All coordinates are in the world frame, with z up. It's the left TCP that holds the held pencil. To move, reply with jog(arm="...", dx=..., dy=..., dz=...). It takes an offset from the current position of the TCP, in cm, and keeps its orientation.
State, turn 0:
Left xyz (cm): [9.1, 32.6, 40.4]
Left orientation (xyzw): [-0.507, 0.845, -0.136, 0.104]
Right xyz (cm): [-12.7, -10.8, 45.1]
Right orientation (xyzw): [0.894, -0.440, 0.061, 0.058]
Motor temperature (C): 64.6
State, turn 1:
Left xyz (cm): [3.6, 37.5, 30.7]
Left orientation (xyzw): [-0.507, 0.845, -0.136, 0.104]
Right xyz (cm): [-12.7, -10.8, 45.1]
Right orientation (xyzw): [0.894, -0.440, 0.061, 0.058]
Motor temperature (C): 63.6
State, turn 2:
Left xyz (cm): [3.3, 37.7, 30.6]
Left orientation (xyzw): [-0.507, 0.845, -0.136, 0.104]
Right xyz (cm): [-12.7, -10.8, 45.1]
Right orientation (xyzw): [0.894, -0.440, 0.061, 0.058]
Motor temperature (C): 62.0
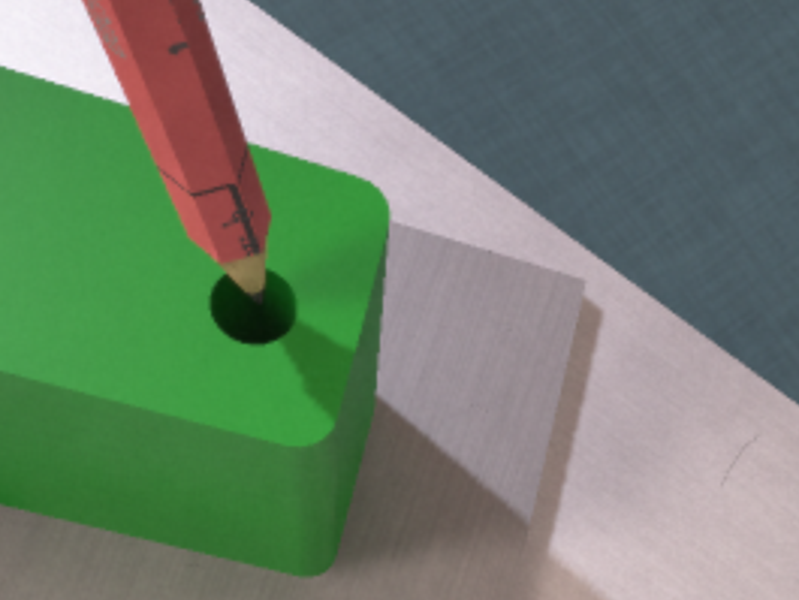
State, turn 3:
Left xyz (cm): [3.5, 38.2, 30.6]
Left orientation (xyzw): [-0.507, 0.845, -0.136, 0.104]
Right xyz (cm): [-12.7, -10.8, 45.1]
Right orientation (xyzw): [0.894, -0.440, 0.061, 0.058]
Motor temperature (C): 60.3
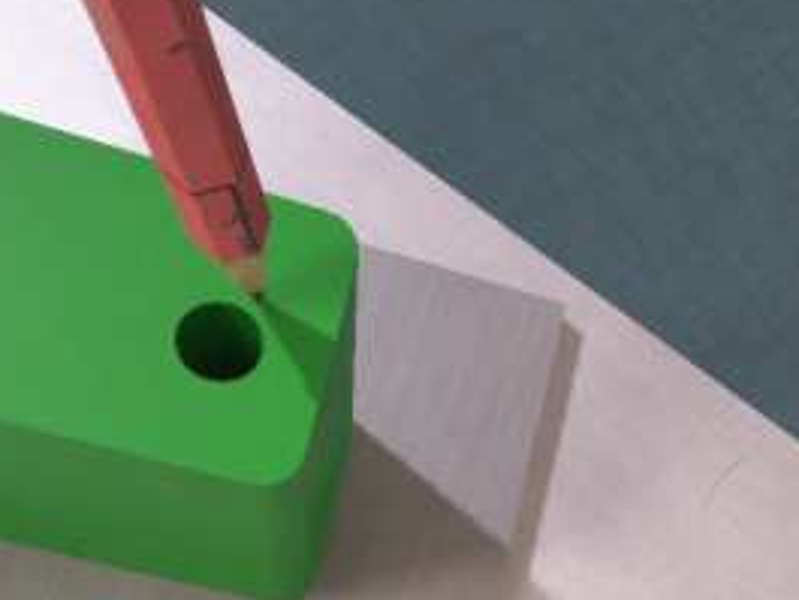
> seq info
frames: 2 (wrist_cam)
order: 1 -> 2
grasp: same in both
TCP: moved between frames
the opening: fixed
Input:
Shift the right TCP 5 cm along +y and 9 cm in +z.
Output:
jog(arm="right", dx=0.0, dy=5.0, dz=9.0)
